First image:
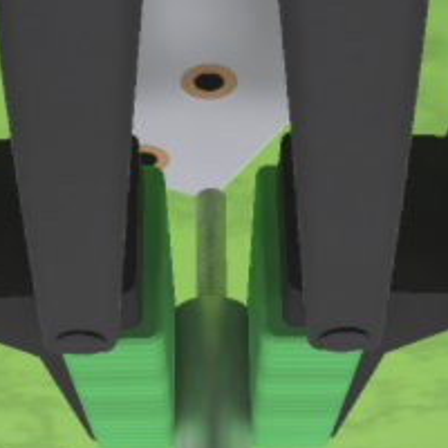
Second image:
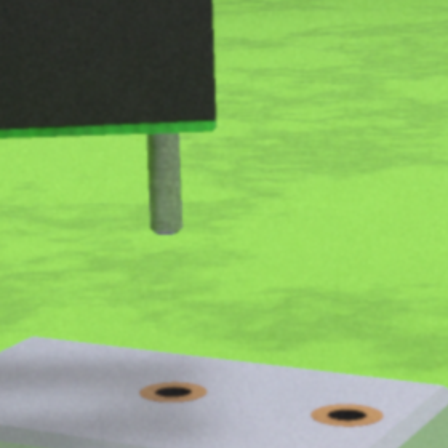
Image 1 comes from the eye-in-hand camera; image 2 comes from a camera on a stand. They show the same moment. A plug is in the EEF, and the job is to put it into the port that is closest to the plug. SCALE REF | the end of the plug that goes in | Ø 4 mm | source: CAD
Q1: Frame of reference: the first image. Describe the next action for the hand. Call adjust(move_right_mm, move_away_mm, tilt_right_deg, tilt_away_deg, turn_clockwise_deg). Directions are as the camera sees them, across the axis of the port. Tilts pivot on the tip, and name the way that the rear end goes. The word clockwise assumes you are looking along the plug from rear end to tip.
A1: adjust(0.0, 0.1, 0, 0, 0)

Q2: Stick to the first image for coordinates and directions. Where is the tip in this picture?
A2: x=210, y=193

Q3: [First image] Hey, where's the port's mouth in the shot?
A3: x=208, y=81

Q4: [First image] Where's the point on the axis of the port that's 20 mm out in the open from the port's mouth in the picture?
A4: x=210, y=194

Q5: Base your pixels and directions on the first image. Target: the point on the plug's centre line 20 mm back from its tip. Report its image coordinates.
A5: x=211, y=326

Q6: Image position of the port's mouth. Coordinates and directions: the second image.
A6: x=173, y=392

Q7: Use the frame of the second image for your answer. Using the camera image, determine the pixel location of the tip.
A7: x=166, y=232

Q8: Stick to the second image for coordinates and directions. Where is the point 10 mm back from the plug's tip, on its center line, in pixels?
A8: x=163, y=151

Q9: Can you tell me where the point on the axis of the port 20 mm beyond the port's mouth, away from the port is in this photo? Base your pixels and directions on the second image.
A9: x=166, y=231

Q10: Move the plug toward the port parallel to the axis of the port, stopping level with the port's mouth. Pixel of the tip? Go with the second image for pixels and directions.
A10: x=172, y=392

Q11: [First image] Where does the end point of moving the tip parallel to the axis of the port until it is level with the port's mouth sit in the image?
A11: x=209, y=81
